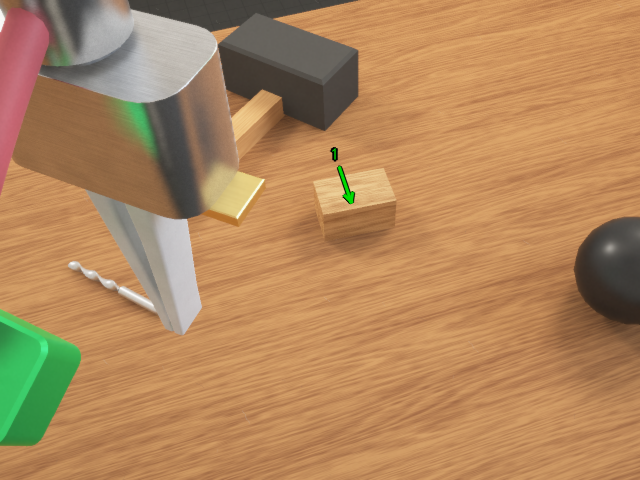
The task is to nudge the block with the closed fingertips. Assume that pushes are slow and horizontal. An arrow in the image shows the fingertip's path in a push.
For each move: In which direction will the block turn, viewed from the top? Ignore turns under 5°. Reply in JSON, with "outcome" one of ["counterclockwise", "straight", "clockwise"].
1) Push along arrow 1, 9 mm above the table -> {"outcome": "straight"}
